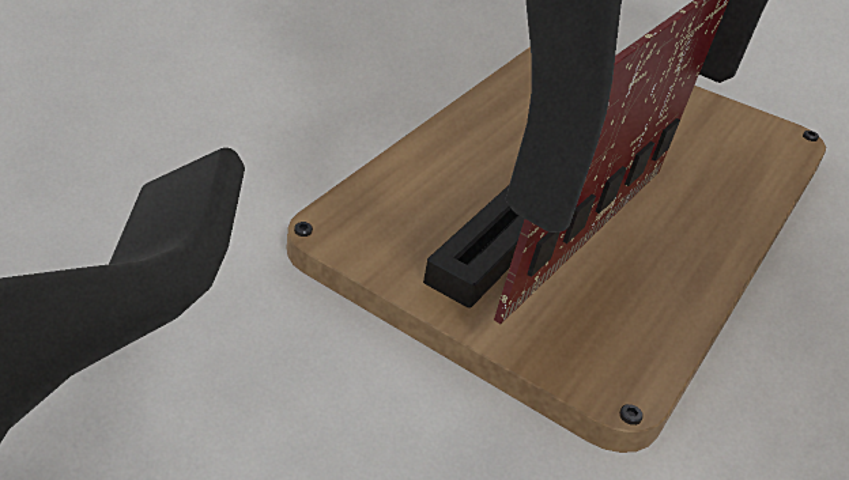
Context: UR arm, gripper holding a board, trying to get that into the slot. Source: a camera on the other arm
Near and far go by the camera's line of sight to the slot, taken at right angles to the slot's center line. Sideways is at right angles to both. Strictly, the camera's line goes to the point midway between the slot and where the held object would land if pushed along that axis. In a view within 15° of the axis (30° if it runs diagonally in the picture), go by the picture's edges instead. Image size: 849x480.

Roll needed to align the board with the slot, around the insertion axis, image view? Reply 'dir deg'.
ccw 3
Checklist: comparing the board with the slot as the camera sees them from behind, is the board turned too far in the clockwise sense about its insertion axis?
Yes
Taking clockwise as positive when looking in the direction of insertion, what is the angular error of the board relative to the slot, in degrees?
3°
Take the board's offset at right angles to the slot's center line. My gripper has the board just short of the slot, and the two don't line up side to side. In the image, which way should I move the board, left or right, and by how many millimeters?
Left, 13 mm
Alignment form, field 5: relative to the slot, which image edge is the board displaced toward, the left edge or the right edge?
Right edge
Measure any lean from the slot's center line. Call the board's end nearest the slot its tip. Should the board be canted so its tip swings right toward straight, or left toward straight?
Right
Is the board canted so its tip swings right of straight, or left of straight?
Left
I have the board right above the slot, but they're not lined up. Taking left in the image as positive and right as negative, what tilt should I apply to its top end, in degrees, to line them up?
2°
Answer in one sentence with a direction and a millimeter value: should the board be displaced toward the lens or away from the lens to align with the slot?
It should be displaced 20 mm away from the lens.
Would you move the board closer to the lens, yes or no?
No
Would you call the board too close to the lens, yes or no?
Yes
